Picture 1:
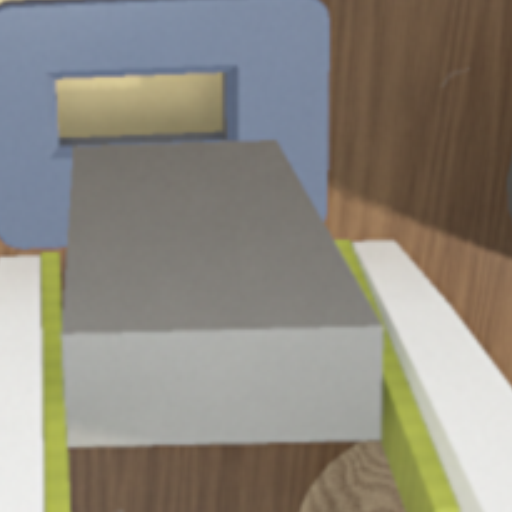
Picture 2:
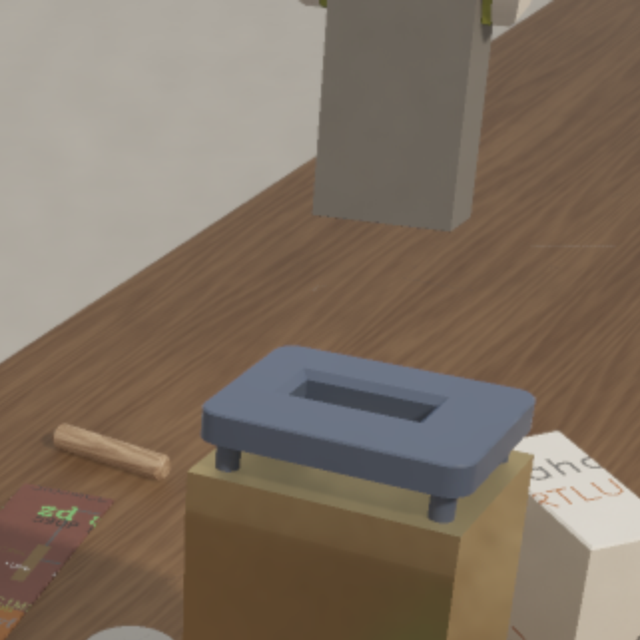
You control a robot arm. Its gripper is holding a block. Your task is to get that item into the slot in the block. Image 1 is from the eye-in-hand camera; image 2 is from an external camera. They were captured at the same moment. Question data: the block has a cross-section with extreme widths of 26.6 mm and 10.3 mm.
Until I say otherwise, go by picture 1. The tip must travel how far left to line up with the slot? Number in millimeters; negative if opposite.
1.7
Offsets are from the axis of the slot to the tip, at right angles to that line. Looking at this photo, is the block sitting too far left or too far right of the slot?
It's sitting too far right.
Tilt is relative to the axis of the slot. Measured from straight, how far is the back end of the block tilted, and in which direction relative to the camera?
2°, toward the camera
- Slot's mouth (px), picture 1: (142, 112)
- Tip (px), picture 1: (175, 180)
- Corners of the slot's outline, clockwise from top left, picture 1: (55, 81), (227, 74), (228, 142), (58, 149)
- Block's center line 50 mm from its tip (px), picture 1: (211, 342)
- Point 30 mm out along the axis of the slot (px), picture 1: (158, 168)
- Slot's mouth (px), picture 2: (360, 394)
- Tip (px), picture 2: (390, 216)
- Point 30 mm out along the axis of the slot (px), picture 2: (377, 244)
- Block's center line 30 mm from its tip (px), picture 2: (406, 46)
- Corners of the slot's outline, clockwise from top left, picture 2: (284, 390), (307, 372), (438, 398), (417, 418)
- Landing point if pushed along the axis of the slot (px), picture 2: (369, 396)
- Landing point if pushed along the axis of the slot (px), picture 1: (153, 111)
